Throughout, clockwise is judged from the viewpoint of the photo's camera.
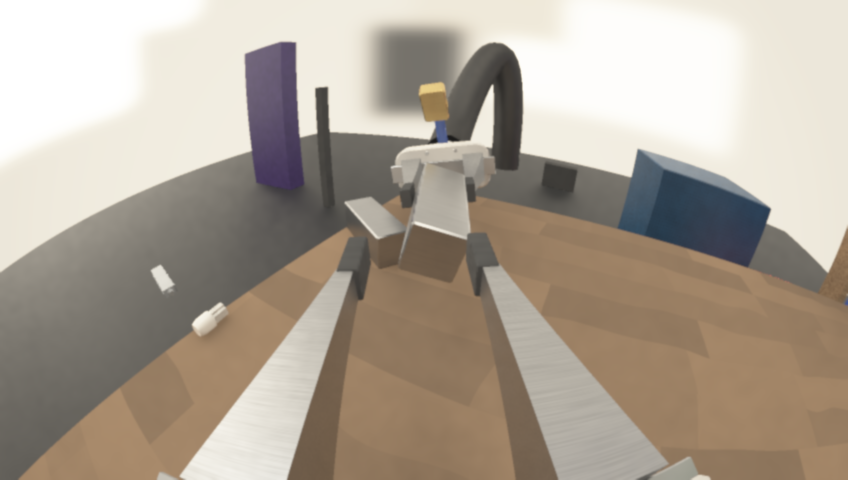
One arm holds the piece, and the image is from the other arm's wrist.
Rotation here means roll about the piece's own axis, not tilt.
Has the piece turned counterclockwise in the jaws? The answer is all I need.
No
